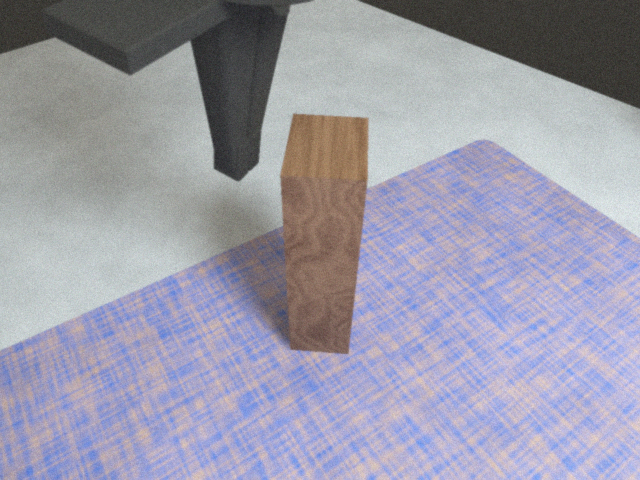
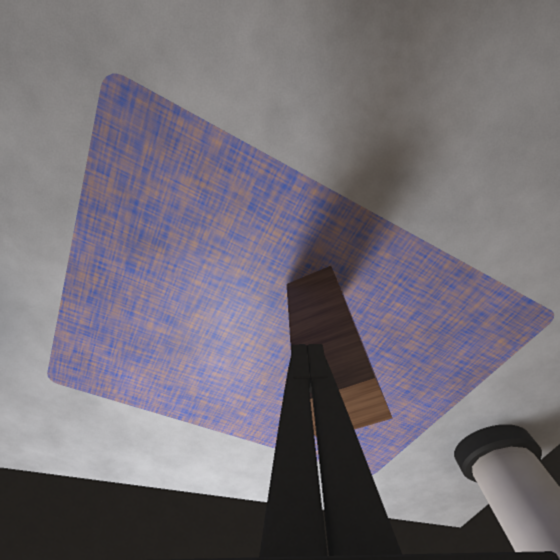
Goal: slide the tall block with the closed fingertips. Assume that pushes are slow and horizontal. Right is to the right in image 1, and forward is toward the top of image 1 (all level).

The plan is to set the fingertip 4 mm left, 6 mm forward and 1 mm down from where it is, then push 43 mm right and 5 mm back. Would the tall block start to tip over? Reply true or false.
true
